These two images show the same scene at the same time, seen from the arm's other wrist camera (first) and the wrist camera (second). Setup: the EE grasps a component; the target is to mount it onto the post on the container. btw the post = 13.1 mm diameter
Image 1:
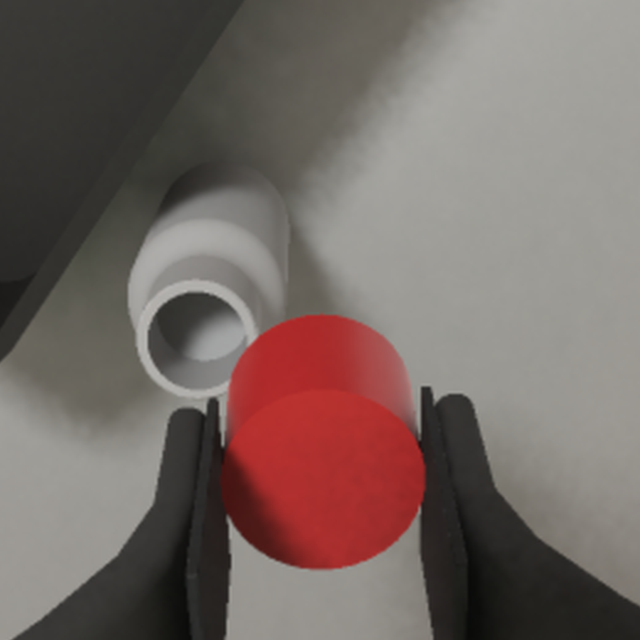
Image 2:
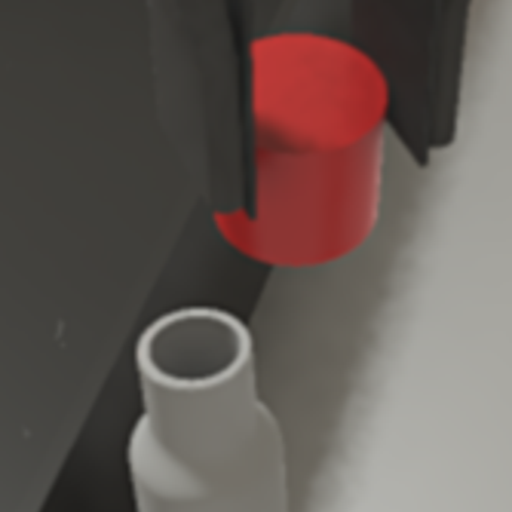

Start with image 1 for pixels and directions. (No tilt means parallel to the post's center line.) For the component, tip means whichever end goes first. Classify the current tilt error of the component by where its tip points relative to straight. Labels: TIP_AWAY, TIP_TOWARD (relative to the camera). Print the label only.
TIP_TOWARD
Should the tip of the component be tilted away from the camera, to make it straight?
Yes
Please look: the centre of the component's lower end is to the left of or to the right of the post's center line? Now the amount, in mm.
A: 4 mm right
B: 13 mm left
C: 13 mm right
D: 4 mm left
C
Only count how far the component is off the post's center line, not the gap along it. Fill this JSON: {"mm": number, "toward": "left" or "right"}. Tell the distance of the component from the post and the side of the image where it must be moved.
{"mm": 13, "toward": "left"}
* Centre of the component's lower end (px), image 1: (319, 400)
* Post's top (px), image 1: (197, 341)
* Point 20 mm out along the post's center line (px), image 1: (183, 401)
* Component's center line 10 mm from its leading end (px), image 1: (321, 449)
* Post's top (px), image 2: (194, 347)
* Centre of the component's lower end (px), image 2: (295, 207)
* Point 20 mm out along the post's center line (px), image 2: (178, 213)
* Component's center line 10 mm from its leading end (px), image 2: (297, 139)
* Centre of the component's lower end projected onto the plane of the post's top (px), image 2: (301, 321)
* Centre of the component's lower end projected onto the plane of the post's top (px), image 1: (317, 348)
